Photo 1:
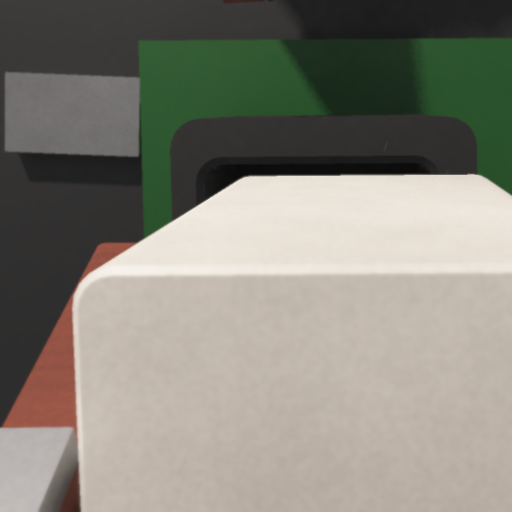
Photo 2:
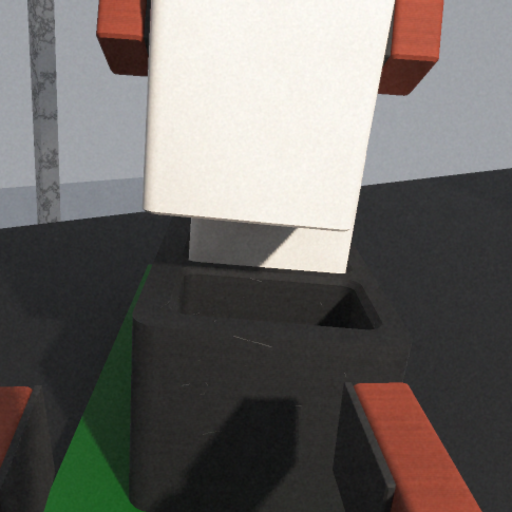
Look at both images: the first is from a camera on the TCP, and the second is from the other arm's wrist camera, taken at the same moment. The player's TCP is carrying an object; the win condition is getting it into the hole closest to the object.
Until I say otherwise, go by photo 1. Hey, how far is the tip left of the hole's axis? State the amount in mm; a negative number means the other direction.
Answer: -11
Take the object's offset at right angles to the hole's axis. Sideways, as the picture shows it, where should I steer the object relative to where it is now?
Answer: Further left
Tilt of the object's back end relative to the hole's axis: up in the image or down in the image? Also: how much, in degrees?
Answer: 1° down
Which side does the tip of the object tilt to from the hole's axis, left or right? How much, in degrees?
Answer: 1° right
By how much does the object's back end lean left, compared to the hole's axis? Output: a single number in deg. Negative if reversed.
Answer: +1
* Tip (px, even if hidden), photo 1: [363, 261]
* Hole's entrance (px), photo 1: [319, 240]
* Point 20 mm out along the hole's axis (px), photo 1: [314, 255]
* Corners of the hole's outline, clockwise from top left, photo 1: [203, 165], [433, 163], [433, 314], [206, 317]
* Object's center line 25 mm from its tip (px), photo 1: [362, 290]
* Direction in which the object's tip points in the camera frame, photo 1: [0.00, -0.09, 1.00]
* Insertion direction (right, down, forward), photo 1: [-0.01, -0.07, 1.00]
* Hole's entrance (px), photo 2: [272, 294]
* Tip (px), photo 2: [245, 208]
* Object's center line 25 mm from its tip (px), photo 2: [255, 118]
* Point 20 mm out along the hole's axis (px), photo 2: [279, 231]
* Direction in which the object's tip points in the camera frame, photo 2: [-0.08, 0.91, 0.40]
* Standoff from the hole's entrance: 26 mm
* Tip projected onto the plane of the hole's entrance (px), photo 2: [237, 291]
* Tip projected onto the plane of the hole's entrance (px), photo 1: [362, 240]
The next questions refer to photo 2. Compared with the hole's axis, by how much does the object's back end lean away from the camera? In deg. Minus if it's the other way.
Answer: +1
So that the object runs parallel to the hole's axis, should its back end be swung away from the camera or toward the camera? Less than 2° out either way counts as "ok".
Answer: ok
